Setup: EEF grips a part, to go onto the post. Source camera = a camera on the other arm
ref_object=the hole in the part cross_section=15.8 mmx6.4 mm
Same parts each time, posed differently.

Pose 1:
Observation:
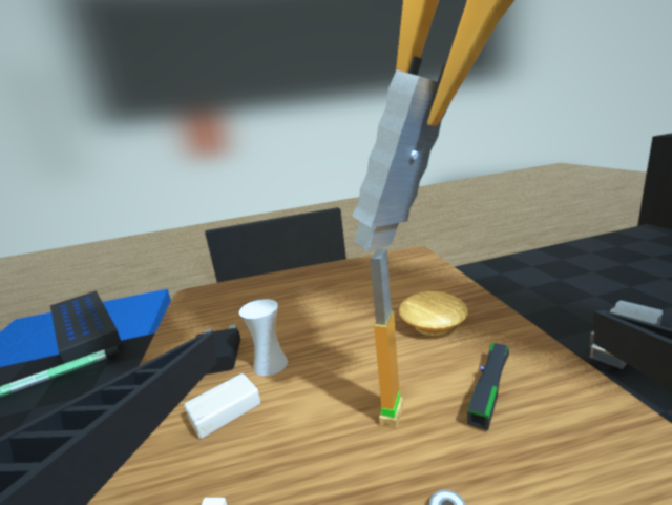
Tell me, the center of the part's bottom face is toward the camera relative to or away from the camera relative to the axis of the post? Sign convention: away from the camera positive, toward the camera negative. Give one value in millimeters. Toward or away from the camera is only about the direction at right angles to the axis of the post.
-6.6

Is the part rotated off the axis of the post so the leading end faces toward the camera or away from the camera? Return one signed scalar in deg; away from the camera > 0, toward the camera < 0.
+6

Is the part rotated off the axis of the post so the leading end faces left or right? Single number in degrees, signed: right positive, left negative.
-21

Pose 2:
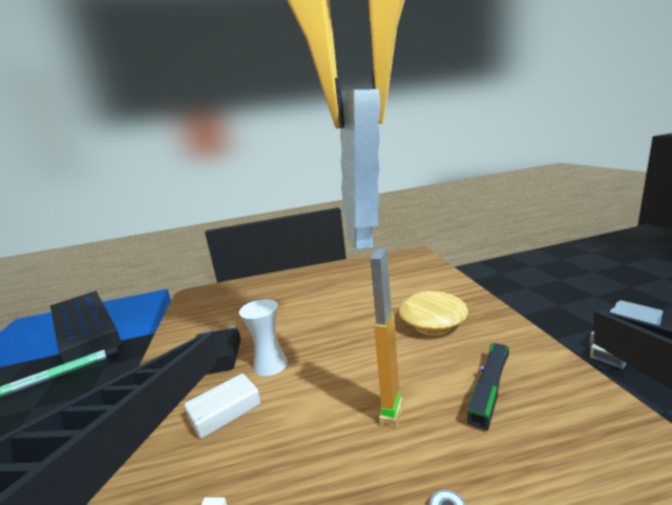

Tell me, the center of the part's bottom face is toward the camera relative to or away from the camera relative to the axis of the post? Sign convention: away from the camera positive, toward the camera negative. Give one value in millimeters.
+12.0

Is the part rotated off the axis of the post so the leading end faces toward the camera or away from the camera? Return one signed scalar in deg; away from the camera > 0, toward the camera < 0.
+2

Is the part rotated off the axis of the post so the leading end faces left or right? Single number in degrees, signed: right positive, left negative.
-5

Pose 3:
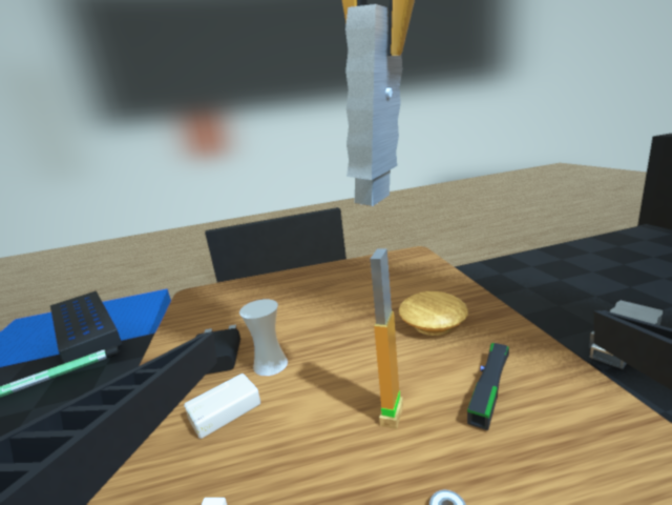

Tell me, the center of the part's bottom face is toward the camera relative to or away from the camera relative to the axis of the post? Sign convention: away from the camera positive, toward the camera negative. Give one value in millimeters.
-5.7

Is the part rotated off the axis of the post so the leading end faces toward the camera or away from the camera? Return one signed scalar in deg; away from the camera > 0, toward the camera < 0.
+6

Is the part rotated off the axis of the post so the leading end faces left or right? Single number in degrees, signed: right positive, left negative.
-6
